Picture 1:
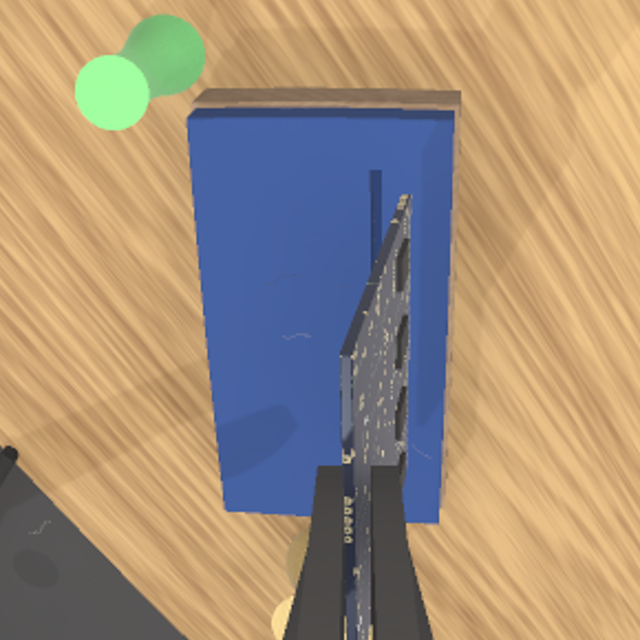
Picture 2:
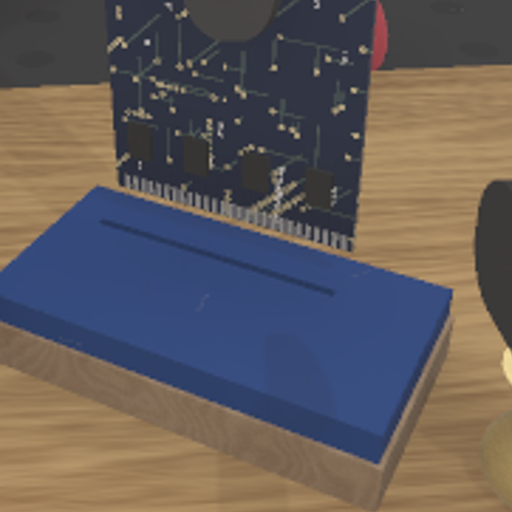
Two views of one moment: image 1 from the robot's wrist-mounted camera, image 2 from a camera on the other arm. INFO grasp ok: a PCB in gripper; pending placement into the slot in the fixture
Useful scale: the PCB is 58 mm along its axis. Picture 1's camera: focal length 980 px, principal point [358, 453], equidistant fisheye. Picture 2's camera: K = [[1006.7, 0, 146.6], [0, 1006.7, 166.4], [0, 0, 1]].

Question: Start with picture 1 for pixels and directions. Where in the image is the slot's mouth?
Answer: [376, 314]
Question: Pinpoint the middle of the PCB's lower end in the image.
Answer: [404, 340]
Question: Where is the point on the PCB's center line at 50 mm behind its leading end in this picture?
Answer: [359, 506]
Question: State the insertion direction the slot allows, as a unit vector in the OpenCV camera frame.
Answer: [0.11, -0.57, 0.82]
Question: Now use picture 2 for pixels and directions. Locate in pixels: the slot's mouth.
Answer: [211, 255]
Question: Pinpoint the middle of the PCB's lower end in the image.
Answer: [230, 215]
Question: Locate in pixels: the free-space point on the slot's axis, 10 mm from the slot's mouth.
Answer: [212, 217]
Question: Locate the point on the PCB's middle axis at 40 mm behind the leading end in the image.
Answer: [230, 55]
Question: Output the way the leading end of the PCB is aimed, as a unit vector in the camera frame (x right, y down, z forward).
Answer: [0.04, 0.83, 0.56]
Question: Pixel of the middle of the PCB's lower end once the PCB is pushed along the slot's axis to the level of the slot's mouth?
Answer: [229, 243]
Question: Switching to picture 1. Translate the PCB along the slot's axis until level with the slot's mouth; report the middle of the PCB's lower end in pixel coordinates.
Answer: [407, 322]
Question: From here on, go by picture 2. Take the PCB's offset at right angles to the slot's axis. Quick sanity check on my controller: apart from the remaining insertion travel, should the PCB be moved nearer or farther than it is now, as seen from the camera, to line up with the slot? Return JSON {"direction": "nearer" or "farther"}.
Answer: {"direction": "nearer"}
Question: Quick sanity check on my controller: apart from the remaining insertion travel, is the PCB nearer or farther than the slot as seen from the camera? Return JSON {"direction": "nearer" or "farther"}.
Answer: {"direction": "farther"}
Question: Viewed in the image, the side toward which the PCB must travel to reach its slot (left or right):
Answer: Left
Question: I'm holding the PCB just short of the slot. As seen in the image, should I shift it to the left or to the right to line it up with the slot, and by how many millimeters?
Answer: To the left, 4 mm
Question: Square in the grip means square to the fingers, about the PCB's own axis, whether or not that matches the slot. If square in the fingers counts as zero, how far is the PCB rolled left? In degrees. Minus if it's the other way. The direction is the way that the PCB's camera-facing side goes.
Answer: -1
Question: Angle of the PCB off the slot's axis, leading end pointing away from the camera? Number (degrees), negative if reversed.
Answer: 3
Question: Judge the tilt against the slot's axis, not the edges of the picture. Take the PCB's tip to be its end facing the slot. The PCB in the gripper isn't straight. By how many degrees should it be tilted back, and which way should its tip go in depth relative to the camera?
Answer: 3°, tip toward the camera
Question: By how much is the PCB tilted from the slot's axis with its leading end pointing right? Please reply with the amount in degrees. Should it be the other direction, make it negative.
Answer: 1
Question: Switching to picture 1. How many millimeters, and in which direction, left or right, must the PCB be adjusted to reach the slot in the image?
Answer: 6 mm, left
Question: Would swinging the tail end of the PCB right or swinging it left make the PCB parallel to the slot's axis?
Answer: right
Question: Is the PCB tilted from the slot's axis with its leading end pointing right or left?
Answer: right
